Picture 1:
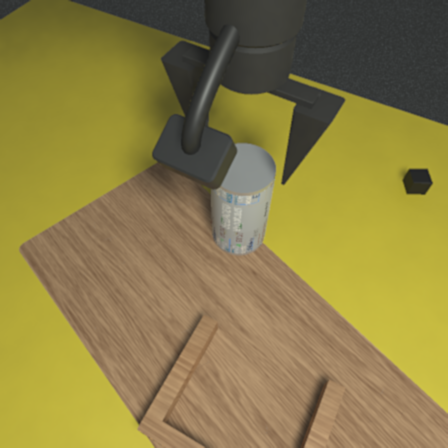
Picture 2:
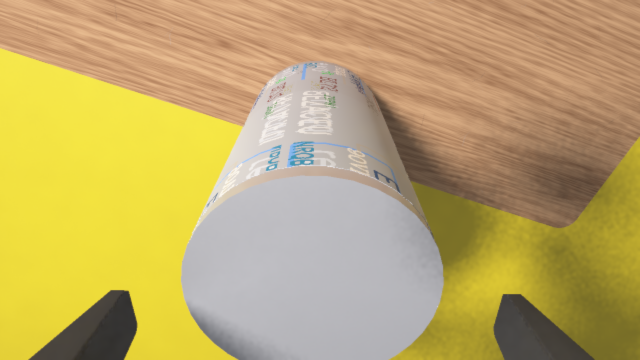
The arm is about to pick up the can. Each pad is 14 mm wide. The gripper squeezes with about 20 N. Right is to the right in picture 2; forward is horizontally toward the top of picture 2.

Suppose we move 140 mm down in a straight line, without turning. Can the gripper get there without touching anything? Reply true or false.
false
